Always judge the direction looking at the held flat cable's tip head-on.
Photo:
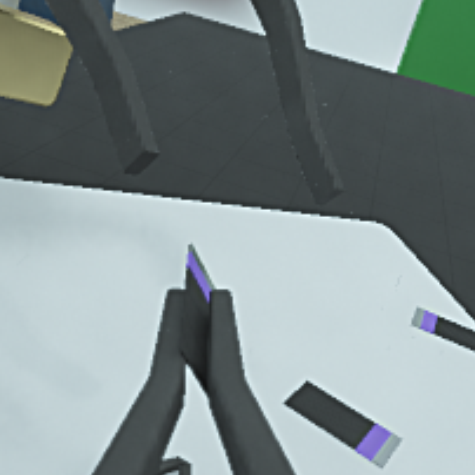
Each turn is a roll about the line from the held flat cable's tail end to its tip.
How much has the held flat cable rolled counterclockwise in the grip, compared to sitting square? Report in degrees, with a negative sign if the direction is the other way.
-25

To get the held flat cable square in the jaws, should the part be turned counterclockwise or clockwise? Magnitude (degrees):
counterclockwise, 25 degrees
